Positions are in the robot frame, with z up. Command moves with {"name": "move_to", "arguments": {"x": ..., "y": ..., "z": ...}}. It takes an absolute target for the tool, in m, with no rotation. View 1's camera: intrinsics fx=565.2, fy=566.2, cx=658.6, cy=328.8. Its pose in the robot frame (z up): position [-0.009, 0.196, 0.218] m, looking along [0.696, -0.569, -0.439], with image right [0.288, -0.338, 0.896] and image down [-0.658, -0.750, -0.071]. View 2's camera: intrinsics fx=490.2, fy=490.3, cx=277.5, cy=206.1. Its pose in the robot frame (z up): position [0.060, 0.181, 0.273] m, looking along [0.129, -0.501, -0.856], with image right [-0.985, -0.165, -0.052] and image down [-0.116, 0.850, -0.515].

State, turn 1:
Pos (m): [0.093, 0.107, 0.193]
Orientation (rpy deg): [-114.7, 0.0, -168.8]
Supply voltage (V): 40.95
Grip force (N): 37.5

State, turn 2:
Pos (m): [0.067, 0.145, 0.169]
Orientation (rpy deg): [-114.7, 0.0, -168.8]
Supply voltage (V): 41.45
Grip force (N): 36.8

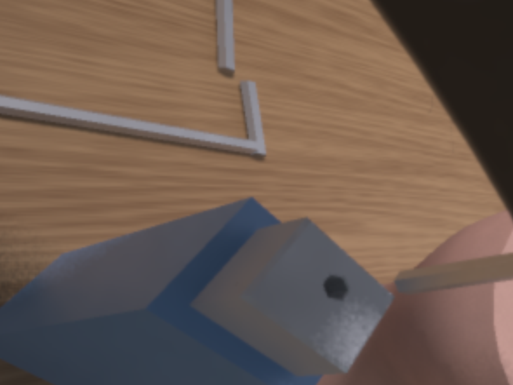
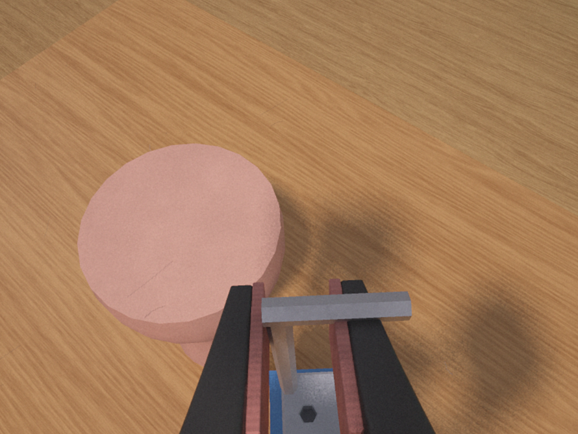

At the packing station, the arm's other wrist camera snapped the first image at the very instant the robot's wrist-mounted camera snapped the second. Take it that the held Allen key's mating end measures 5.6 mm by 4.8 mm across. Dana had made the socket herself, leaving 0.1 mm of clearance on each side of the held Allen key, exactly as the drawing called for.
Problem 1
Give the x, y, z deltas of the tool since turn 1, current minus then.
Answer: [-0.026, 0.038, -0.024]
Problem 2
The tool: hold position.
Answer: {"name": "move_to", "arguments": {"x": 0.067, "y": 0.145, "z": 0.169}}
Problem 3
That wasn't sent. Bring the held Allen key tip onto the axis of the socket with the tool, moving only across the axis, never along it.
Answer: {"name": "move_to", "arguments": {"x": 0.060, "y": 0.150, "z": 0.169}}
